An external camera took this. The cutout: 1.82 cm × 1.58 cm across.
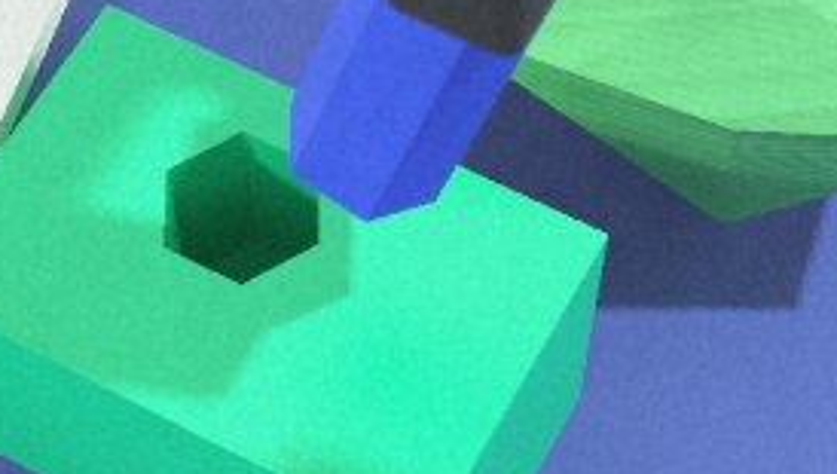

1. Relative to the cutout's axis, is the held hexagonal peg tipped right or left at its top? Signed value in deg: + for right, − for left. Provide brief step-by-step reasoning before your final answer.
Lower end at x=362, y=153
10 mm back along its center line: x=401, y=80
If it were straight, that would be at x=360, y=88
The difference has a component of 42.4 px right
At about 11.68 px/mm, that's 42.4 / 11.68 = 3.6 mm
Its top leans asin(3.6 / 10) = 21° that way, so its lower end points left
So: 21
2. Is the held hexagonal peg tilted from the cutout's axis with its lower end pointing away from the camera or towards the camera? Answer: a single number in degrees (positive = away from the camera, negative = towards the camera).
-6
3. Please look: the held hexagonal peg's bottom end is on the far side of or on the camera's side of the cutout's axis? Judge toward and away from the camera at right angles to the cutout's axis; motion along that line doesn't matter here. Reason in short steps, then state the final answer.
Lower end at x=362, y=153, cutout at x=242, y=206
Gap along the axis ≈ 21.6 mm
Pushed straight in, it lands at x=367, y=273
Its miss has a component of 77.9 px towards the camera
Scale that way ≈ 8.6 px/mm
Offset = 77.9 / 8.6 = 9.1 mm
So: camera's side
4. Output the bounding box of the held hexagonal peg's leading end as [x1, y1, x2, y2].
[289, 89, 434, 220]
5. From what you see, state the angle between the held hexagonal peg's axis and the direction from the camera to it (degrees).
45
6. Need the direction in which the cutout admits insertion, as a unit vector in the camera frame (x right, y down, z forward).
[0.02, 0.39, 0.92]
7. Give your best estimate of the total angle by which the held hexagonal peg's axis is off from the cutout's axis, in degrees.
22
